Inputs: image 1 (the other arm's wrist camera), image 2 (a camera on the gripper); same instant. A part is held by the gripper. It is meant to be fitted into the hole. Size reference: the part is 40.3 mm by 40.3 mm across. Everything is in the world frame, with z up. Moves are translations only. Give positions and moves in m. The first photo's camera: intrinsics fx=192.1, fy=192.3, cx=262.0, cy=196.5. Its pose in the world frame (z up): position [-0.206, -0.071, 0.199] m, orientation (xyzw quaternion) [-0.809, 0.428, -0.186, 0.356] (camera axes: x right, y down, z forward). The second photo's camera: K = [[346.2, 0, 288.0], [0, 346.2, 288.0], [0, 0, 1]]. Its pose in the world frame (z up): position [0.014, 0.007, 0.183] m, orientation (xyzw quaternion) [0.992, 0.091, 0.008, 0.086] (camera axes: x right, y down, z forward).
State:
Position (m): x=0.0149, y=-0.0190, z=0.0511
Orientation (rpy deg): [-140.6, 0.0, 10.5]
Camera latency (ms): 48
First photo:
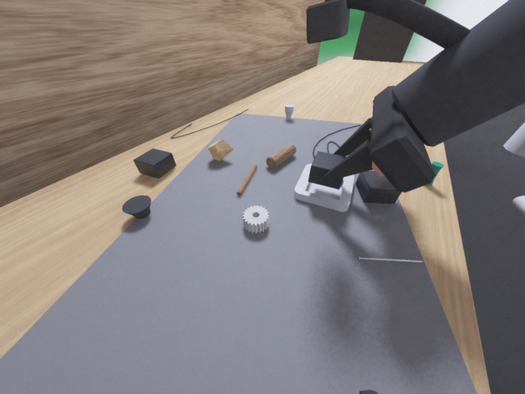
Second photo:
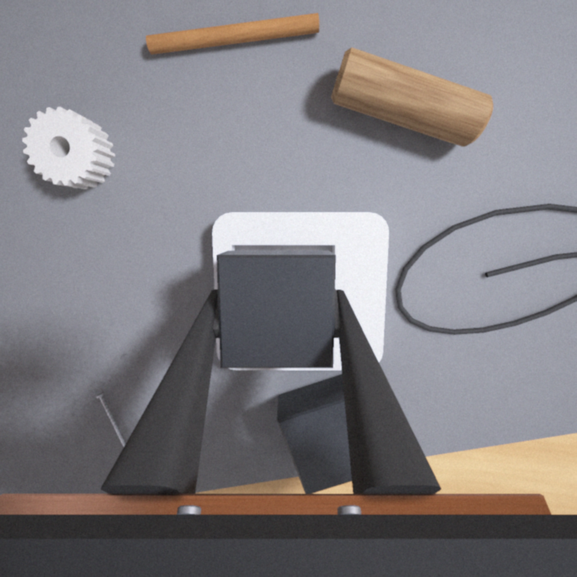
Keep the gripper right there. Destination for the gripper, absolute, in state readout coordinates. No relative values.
x=0.0149, y=-0.0190, z=0.0511
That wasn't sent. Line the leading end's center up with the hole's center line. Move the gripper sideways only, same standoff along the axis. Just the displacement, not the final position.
x=0.0022, y=-0.0013, z=0.0000
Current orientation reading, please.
[-140.6, 0.0, 10.5]
